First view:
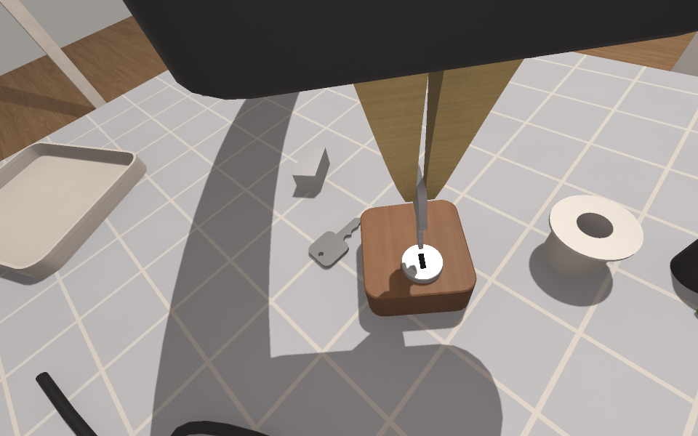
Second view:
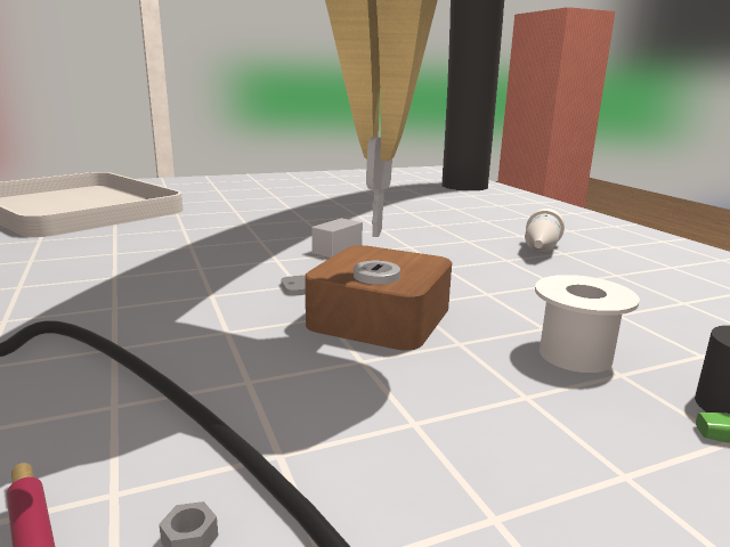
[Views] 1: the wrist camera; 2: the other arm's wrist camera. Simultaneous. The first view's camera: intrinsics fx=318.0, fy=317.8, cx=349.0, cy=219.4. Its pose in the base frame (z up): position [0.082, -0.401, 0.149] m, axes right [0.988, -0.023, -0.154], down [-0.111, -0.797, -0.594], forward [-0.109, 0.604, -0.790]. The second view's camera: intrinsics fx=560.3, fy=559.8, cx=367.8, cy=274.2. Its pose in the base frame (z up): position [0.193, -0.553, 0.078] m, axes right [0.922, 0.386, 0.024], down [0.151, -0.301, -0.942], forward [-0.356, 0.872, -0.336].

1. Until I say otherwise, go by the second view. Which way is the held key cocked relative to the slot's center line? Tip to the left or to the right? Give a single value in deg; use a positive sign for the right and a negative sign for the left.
-1.7
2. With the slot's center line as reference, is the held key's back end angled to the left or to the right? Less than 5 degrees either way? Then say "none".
none
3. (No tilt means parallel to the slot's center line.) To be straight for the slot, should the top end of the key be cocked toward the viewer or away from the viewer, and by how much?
Toward the viewer, 7.9°
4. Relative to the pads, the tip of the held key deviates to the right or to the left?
right
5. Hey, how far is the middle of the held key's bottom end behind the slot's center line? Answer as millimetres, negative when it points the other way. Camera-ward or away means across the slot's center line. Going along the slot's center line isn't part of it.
0.1
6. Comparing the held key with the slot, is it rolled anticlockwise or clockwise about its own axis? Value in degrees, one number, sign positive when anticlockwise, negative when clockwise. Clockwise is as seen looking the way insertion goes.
0.0
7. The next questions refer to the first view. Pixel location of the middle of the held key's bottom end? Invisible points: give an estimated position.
(420, 247)
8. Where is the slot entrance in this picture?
(422, 261)
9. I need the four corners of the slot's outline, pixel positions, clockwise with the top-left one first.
(417, 253), (423, 253), (426, 268), (420, 269)
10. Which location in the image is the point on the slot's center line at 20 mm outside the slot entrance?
(423, 241)
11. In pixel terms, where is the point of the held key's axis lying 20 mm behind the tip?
(419, 220)
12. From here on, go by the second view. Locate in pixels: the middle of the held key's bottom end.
(375, 236)
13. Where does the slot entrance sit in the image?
(377, 267)
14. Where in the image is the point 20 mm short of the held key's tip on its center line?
(378, 194)
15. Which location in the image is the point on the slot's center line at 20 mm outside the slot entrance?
(378, 227)
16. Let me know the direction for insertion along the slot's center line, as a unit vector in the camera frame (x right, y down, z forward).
[-0.02, 0.94, 0.34]
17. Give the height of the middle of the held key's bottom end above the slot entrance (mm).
15.5
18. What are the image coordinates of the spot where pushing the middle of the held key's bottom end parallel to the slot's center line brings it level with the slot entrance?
(374, 267)
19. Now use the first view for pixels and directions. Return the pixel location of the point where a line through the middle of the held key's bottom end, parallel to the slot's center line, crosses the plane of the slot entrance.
(420, 261)
